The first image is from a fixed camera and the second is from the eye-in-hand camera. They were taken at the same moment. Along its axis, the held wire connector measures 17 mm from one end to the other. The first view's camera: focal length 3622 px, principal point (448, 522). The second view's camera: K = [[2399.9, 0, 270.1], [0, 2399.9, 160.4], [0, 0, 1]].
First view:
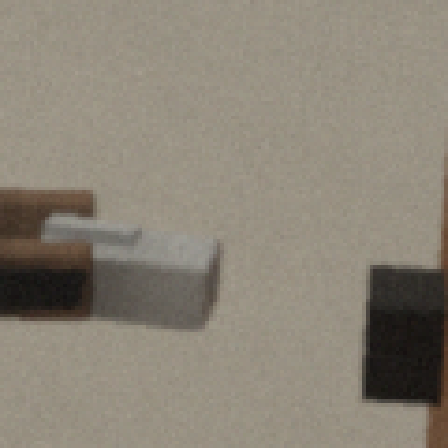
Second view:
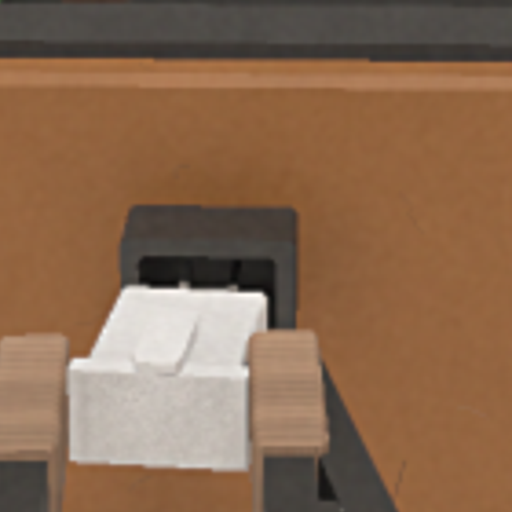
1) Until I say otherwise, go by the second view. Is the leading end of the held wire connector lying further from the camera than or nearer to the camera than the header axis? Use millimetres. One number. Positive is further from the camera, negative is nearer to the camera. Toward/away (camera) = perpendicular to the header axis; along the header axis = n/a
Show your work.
The second view: leading end at (194, 328), header at (207, 294)
The first view: leading end at (213, 285), header at (365, 331)
Let g be the gap along the axis, d the offset away from the second view's camera, and s the offset to the right in the second view
s ≈ -0.6 mm
In the second view it looks 2.7 mm out along the axis: 0.4 g + 0.92 d = 2.7
In the first view it looks 15.3 mm out along the axis: 1.0 g - 0.01 s = 15.3
Solving: g = 15.3 mm, d = -3.7 mm
Final answer: -3.7
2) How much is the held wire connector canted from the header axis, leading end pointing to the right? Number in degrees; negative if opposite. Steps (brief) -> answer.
Leading end at (194, 328)
10 mm back along its center line: (173, 380)
If it were straight, that would be at (185, 384)
The difference has a component of 11.8 px to the left
At about 13.51 px/mm, that's 11.8 / 13.51 = 0.9 mm
Its back end leans asin(0.9 / 10) = 5° that way, so its leading end points to the right
Final answer: 5
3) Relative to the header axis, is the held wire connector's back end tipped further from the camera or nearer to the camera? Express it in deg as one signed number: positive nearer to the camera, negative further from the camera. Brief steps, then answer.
If it were straight, the held wire connector would be seen about 25° from end-on
It's seen about 24° from end-on
Its back end leans 25 - 24 = 1° nearer to the camera, so its leading end points further from the camera
Final answer: 1
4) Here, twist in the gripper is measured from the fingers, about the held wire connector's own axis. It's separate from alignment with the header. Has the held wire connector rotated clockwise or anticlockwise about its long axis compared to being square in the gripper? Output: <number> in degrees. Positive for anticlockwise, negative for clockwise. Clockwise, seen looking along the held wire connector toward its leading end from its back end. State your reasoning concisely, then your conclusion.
Across its leading end, its midline runs from (122, 325) to (267, 331)
Square in the fingers, that would run from (122, 325) to (267, 331)
So it's rolled about 0°
Final answer: 0
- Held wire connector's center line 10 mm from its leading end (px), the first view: (113, 273)
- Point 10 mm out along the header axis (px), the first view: (264, 325)
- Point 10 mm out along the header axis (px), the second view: (199, 344)
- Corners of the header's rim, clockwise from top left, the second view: (137, 256), (276, 257), (276, 333), (139, 331)
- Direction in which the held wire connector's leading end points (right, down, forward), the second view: [0.12, -0.32, 0.94]
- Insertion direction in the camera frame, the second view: [0.04, -0.35, 0.94]
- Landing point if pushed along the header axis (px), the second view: (207, 253)
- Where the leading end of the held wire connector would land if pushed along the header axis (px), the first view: (367, 295)
